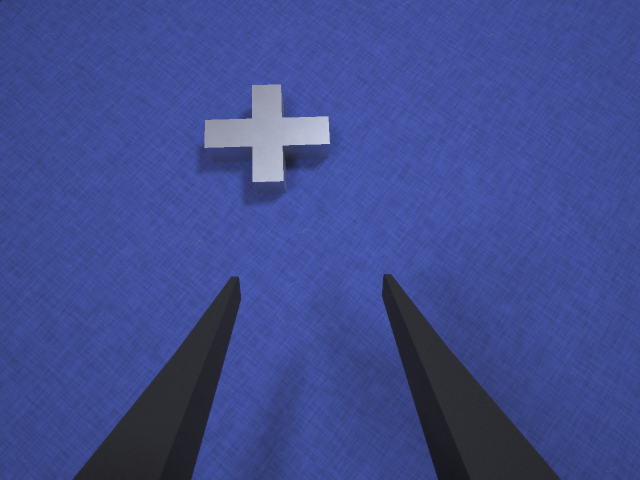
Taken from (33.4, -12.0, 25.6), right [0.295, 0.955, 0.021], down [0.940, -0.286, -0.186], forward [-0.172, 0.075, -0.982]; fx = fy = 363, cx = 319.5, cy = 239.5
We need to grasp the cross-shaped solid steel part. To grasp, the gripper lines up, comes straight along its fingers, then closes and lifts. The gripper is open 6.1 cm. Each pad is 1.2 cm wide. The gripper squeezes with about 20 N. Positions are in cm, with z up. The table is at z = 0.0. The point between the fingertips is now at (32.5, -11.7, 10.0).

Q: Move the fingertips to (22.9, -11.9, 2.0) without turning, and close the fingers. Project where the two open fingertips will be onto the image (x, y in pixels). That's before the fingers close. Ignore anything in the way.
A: (223, 160) and (312, 160)

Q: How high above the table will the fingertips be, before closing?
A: 2.0 cm

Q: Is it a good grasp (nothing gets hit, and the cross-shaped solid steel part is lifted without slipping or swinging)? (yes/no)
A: yes

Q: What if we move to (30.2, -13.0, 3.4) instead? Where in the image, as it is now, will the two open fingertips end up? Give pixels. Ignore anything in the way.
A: (230, 264) and (330, 263)

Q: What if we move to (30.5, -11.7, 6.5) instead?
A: (243, 255) and (358, 253)
